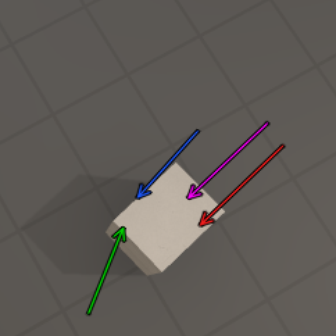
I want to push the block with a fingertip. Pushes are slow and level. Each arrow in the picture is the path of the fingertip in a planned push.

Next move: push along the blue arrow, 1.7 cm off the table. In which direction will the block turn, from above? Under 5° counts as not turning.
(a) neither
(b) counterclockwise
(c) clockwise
b
